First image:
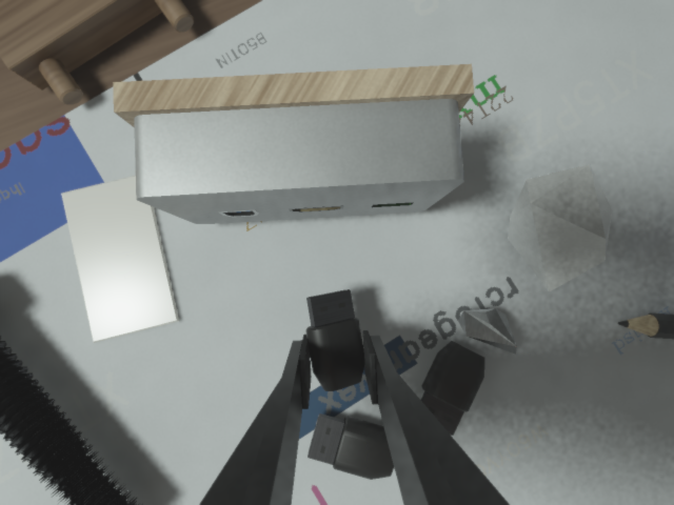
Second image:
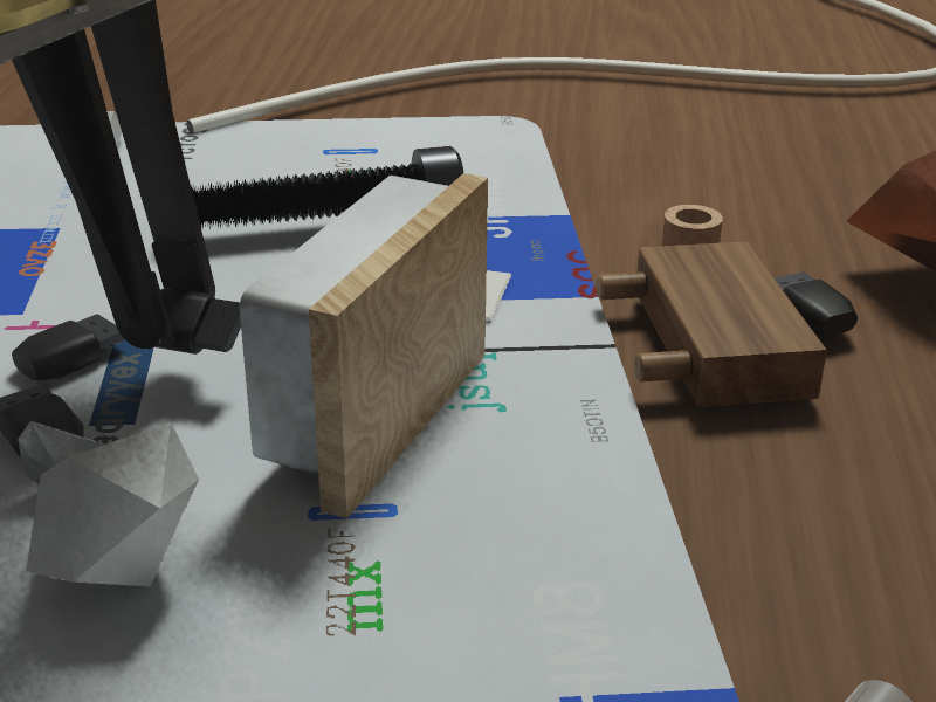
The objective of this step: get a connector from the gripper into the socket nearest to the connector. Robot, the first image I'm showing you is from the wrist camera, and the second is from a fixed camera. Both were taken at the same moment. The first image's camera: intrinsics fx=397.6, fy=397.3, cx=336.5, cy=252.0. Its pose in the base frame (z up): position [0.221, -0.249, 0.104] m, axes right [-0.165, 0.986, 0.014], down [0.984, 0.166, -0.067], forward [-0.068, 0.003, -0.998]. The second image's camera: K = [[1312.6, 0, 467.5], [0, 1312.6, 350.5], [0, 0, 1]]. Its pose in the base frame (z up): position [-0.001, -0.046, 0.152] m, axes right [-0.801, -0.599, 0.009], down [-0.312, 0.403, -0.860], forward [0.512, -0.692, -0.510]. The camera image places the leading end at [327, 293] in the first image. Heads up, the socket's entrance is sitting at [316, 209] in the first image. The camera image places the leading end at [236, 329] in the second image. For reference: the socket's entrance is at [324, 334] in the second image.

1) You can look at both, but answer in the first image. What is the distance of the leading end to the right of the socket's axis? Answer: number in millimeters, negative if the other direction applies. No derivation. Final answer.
1.7
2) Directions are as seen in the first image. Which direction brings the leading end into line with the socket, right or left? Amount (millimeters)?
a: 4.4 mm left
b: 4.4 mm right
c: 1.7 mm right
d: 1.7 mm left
d
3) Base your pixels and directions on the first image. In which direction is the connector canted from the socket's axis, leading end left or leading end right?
left
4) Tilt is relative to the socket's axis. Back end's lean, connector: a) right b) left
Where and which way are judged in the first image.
a
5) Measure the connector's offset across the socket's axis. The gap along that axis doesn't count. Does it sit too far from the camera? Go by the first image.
Yes.
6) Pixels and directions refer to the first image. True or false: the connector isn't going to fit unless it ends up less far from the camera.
True
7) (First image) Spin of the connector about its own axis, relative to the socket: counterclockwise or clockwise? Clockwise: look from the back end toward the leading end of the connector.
clockwise
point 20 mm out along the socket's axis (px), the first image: [320, 275]
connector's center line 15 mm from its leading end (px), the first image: [335, 341]
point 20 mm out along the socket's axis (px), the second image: [256, 318]
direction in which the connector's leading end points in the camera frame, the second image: [0.95, 0.15, -0.26]
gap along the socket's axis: 25.6 mm
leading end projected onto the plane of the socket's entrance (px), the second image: [321, 350]
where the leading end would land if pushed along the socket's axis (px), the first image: [322, 211]
